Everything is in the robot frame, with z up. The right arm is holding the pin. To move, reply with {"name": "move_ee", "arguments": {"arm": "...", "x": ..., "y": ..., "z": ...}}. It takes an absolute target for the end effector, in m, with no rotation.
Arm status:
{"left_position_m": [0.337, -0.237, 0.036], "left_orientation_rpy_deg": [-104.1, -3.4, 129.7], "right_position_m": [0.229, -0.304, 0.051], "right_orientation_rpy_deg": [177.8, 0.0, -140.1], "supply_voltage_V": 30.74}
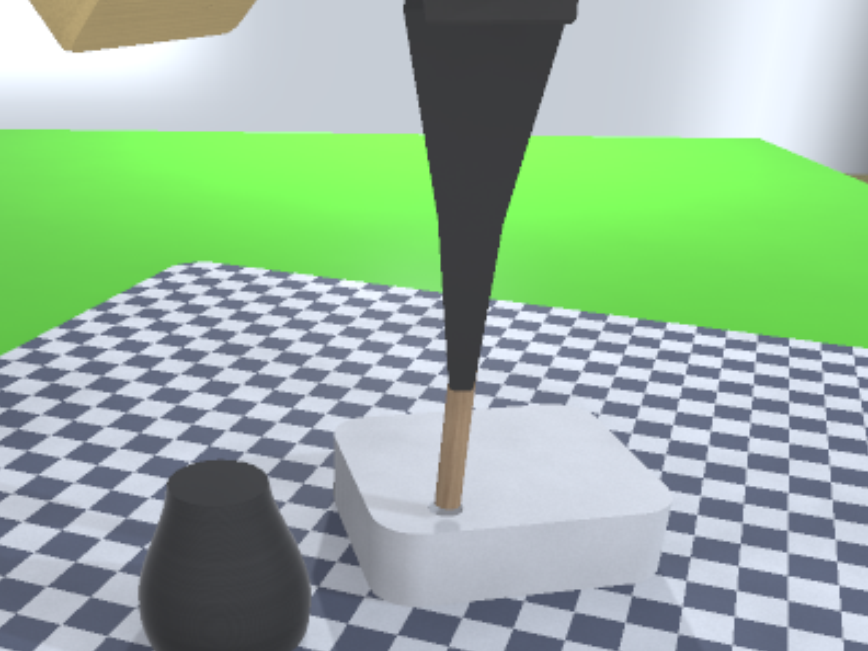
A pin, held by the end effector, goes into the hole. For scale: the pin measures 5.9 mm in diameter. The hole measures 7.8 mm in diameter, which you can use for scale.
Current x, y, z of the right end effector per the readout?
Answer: [0.229, -0.304, 0.051]
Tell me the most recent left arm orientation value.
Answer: [-104.1, -3.4, 129.7]
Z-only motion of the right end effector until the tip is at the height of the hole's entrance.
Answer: {"name": "move_ee", "arguments": {"arm": "right", "x": 0.229, "y": -0.304, "z": 0.048}}
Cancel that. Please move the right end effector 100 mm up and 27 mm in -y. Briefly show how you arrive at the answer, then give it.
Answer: Now at [0.229, -0.304, 0.051]
Move by [0.000, -0.027, 0.100]
x: 0.229 + 0.000 = 0.229
y: -0.304 - 0.027 = -0.331
z: 0.051 + 0.100 = 0.151
Answer: {"name": "move_ee", "arguments": {"arm": "right", "x": 0.229, "y": -0.331, "z": 0.151}}
